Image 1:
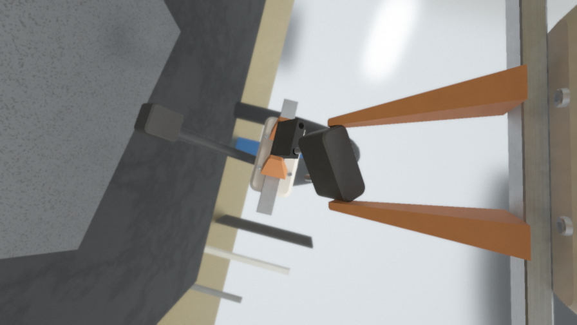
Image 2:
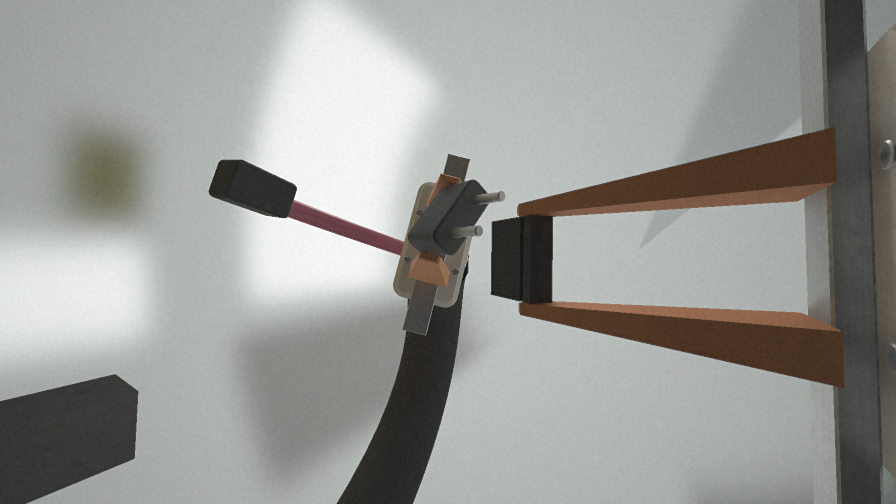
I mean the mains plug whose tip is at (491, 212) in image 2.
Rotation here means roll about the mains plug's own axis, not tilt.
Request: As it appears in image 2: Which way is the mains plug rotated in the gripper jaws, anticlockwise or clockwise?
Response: Clockwise
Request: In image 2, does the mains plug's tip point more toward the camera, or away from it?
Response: Toward
